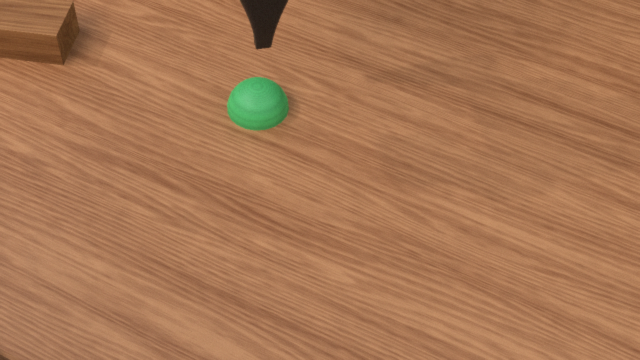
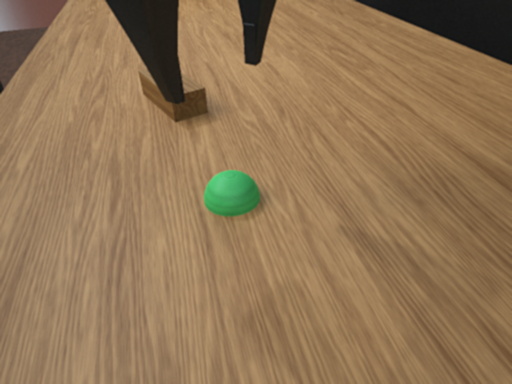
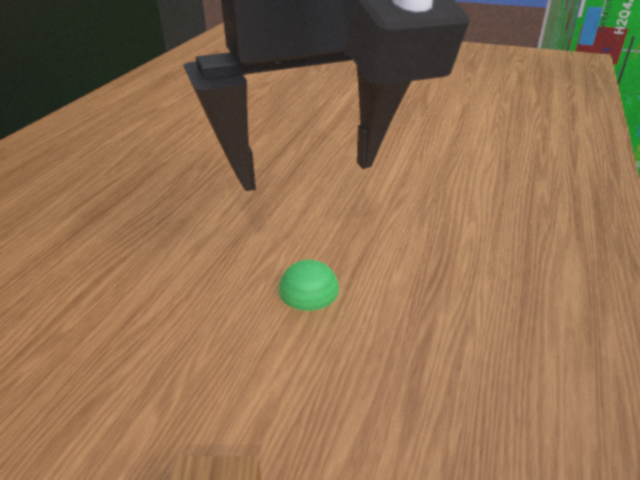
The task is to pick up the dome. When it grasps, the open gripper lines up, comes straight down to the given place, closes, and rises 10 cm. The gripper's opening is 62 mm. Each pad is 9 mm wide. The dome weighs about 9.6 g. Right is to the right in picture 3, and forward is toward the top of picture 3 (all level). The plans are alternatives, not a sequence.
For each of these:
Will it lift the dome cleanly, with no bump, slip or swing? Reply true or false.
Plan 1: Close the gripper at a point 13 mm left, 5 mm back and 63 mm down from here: false
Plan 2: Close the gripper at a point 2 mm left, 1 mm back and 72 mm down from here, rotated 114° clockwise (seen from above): false
